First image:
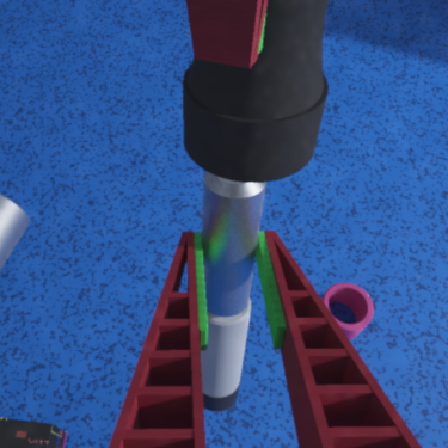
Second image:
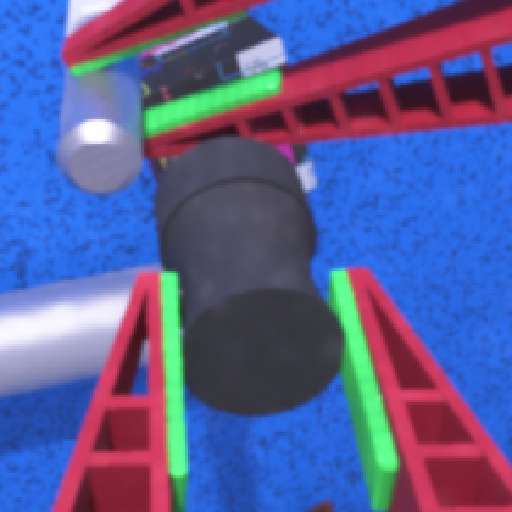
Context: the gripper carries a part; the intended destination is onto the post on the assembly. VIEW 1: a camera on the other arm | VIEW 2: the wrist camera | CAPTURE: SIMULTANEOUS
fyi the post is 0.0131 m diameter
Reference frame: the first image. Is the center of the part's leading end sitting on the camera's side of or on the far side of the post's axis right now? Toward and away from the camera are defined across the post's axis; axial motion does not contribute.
camera's side

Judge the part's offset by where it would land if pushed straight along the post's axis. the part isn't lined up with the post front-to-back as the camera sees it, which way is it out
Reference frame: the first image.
forward, toward the camera

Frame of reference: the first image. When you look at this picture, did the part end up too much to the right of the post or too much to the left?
right

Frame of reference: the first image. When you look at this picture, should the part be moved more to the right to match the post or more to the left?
left

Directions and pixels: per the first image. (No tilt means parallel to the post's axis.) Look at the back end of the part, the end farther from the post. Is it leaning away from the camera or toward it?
Toward it

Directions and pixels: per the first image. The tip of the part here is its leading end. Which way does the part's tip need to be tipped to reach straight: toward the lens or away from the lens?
Toward the lens, by 3°.

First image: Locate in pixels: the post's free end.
(235, 170)

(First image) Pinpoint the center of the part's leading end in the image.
(248, 141)

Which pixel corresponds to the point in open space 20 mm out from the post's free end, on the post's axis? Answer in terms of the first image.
(243, 80)

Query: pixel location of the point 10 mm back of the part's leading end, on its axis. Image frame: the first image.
(254, 81)

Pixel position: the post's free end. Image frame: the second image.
(99, 166)

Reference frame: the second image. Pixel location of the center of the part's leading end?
(228, 201)

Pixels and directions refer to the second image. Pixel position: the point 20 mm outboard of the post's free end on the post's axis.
(95, 244)

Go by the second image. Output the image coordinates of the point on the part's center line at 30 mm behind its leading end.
(261, 350)

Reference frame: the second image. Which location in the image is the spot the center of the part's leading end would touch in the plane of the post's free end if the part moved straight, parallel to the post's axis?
(218, 126)

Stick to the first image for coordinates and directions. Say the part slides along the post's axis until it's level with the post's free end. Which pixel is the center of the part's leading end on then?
(238, 234)

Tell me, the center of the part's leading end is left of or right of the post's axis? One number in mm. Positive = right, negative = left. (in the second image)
18.0

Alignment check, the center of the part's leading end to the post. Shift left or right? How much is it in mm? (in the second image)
left, 18.0 mm
